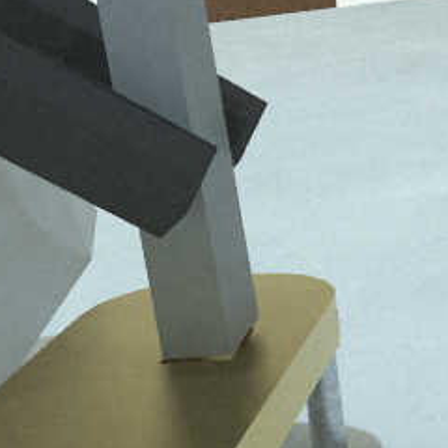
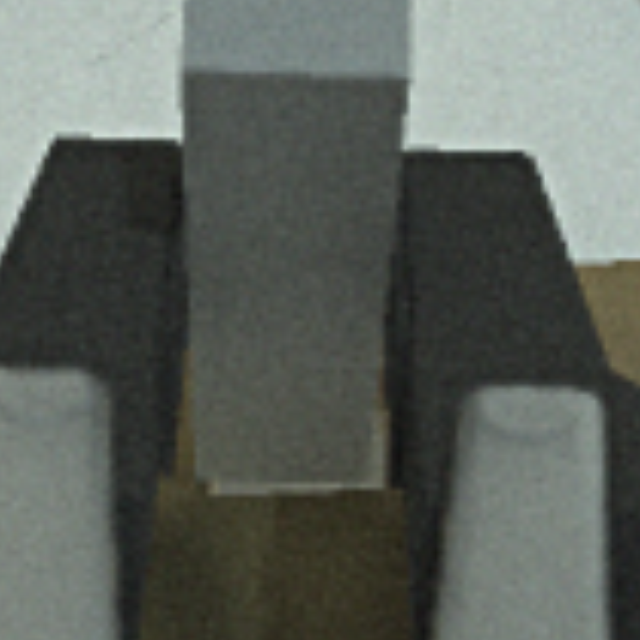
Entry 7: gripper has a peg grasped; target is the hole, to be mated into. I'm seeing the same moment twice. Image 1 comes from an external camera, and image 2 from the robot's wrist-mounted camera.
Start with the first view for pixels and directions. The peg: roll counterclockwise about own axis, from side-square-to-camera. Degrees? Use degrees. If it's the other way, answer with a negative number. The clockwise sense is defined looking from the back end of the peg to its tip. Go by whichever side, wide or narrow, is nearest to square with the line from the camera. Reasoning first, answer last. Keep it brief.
Across its tip, its midline runs from [179, 339] to [245, 335]
Square to the camera, that would run from [177, 345] to [247, 330]
So it's rolled about 22° clockwise
Final answer: -22
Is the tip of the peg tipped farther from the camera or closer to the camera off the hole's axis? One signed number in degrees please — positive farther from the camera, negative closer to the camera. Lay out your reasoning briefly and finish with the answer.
If it were straight, the peg would be seen about 73° from end-on
It's seen about 70° from end-on
Its back end leans 73 - 70 = 3° closer to the camera, so its tip points farther from the camera
Final answer: +3
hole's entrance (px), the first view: [207, 345]
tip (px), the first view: [212, 337]
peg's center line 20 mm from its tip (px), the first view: [184, 185]
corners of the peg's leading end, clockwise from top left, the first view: [194, 321], [259, 317], [231, 354], [162, 359]
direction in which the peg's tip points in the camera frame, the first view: [0.15, 0.97, 0.17]
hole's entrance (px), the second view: [296, 433]
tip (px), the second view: [282, 424]
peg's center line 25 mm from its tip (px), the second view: [288, 253]
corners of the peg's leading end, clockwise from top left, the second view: [201, 365], [368, 371], [366, 485], [195, 479]
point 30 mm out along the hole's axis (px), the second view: [268, 216]
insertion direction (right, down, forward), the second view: [0.07, 0.56, 0.83]
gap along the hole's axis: 0.7 mm
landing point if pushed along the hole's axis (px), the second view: [283, 428]
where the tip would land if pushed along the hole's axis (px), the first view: [212, 342]
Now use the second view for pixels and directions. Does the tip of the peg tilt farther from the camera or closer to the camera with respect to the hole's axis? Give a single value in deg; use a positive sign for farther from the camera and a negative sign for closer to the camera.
+2
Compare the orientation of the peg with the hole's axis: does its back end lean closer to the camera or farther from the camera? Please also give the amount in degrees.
2 degrees closer
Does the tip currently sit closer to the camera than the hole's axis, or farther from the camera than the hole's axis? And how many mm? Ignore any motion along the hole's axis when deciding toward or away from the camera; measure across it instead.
0.5 mm farther
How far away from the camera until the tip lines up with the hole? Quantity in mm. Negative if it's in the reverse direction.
-0.5
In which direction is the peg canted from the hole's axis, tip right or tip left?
left
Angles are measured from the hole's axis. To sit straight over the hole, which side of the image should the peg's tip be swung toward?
Right
